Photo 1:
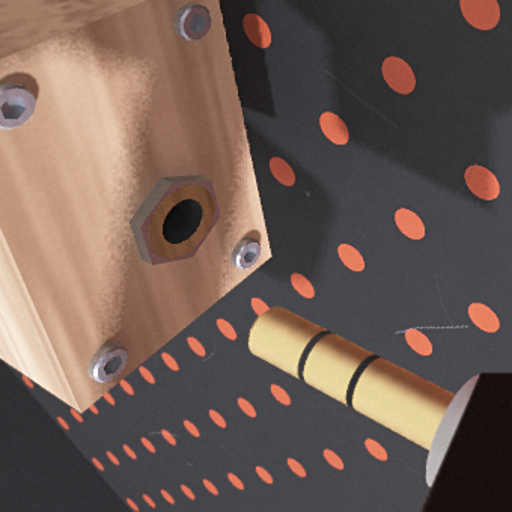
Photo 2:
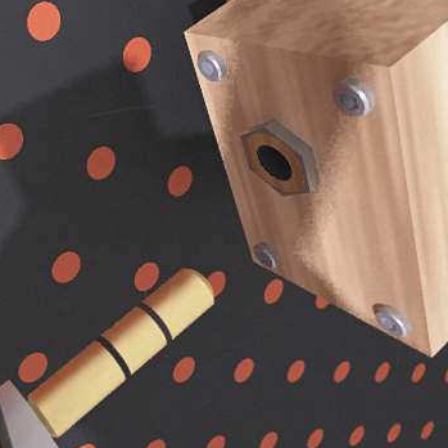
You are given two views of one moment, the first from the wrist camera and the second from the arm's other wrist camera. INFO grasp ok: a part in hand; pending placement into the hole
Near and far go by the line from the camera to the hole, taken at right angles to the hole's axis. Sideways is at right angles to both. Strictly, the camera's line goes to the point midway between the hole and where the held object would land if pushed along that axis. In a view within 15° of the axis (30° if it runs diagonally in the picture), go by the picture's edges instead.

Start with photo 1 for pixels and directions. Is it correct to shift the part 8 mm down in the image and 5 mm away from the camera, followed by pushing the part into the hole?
Not yet. That move goes the wrong way. Shift the part 8 mm up in the image and 5 mm away from the camera. Then slide it straight in.
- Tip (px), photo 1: (262, 327)
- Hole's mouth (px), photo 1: (182, 221)
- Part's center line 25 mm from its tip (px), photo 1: (421, 411)
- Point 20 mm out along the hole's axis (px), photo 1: (280, 267)
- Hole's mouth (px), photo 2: (274, 162)
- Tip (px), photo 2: (201, 282)
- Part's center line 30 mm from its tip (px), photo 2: (36, 421)
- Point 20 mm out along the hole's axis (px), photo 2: (187, 232)
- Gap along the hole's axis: 26 mm
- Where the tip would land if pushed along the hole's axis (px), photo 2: (322, 181)
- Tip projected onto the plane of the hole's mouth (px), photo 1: (128, 257)

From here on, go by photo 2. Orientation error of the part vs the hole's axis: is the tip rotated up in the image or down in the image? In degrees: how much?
0.0°
